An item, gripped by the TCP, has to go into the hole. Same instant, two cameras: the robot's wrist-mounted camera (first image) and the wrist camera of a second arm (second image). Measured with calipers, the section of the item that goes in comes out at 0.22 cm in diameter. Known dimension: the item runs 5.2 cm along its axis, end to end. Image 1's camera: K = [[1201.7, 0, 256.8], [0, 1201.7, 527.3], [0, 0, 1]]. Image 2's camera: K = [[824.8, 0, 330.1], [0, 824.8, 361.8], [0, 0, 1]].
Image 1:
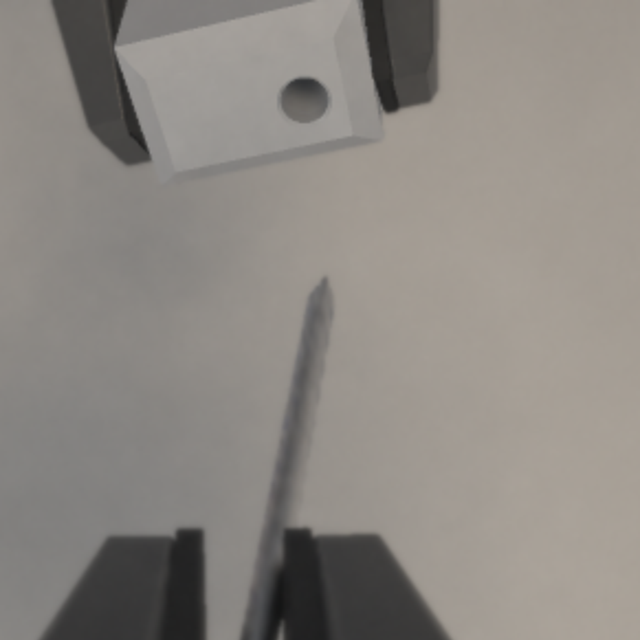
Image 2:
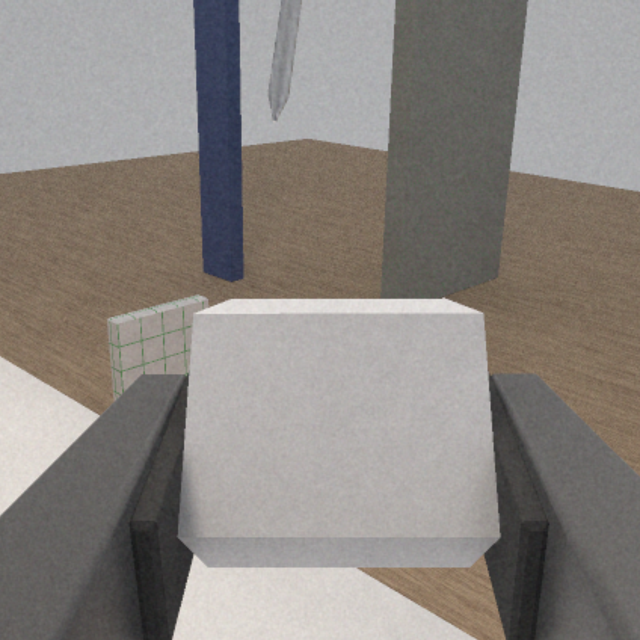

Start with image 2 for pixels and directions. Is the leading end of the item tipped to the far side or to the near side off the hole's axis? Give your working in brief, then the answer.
Leading end at (274, 121)
10 mm back along its center line: (285, 41)
If it were straight, that would be at (277, 43)
The difference has a component of 3.0 px to the near side
At about 7.08 px/mm, that's 3.0 / 7.08 = 0.4 mm
Its tail end leans asin(0.4 / 10) = 2° that way, so its leading end points to the far side
Final answer: far side
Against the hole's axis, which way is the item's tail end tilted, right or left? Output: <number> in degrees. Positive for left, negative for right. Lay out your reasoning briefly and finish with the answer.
Leading end at (274, 121)
10 mm back along its center line: (285, 41)
If it were straight, that would be at (277, 43)
The difference has a component of 8.6 px right
At about 9.68 px/mm, that's 8.6 / 9.68 = 0.9 mm
Its tail end leans asin(0.9 / 10) = 5° that way, so its leading end points left
Final answer: -5
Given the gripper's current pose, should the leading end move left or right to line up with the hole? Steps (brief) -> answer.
Leading end at (274, 121), hole at (281, 325)
Gap along the axis ≈ 23.6 mm
Pushed straight in, it lands at (267, 339)
Its miss has a component of 14.0 px left
Scale that way ≈ 11.54 px/mm
Offset = 14.0 / 11.54 = 1.2 mm
Final answer: right
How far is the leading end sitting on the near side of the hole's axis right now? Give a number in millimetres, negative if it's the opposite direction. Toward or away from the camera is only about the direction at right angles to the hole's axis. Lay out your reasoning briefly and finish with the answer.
Image 2: leading end at (274, 121), hole at (281, 325)
Image 1: leading end at (325, 277), hole at (304, 102)
Let g be the gap along the axis, d the offset away from image 2's camera, and s the offset to the right in image 2
s ≈ -1.2 mm
In image 2 it looks 20.2 mm out along the axis: 0.91 g - 0.41 d = 20.2
In image 1 it looks 12.7 mm out along the axis: 0.45 g + 0.84 d + 0.3 s = 12.7
Solving: g = 23.5 mm, d = 2.9 mm
Final answer: -2.9
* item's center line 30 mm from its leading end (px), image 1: (274, 556)
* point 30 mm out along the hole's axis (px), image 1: (297, 298)
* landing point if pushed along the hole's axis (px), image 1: (327, 128)
